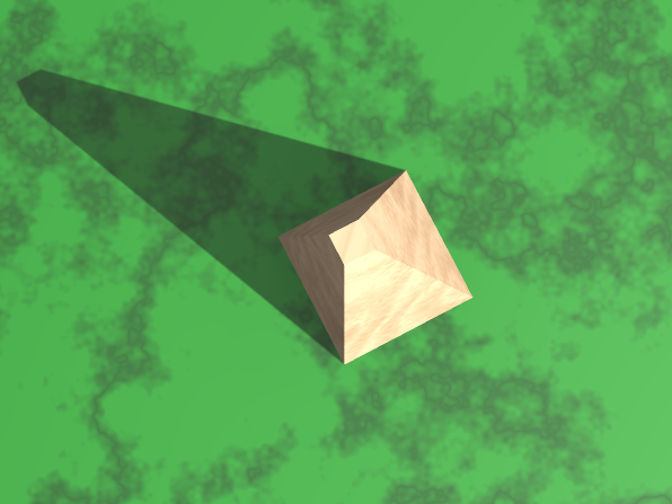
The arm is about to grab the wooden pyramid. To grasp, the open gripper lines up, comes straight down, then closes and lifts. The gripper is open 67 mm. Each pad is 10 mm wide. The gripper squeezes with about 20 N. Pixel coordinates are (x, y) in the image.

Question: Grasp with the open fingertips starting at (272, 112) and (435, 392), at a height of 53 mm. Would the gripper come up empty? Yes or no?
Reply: No
